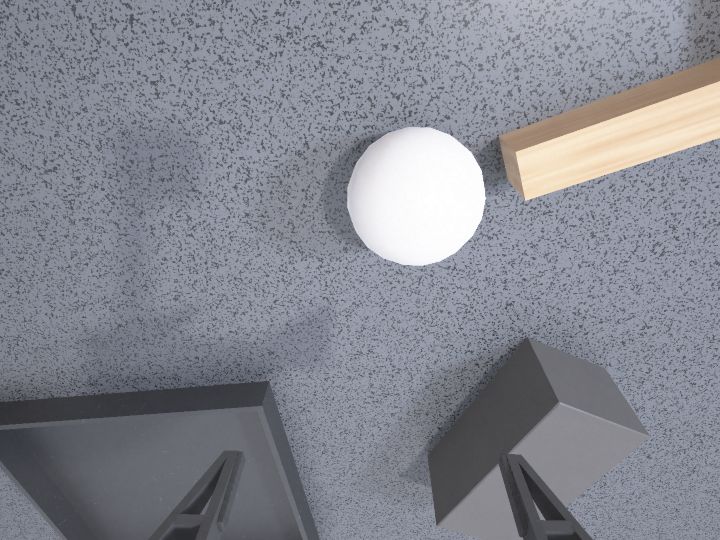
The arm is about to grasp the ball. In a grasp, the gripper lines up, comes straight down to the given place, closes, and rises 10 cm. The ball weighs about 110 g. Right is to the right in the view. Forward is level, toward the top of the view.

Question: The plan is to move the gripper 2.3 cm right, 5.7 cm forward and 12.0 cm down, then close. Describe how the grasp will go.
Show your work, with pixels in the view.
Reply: Open fingertips: [343, 148] and [502, 148]
Their height above the table: 4.7 cm
Way in: clear.
The fingers overlap it by 1.0 cm from their tips.
They meet a corner or a slope.
That's too steep for friction to hold.
Answer: It slips out as the fingers close.

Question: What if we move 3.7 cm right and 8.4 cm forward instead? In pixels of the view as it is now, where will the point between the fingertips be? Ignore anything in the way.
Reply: [575, 170]

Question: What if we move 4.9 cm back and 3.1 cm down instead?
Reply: [369, 467]

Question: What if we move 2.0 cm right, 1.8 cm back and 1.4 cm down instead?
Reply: [429, 454]

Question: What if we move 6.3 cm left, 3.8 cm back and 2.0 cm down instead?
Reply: [202, 472]
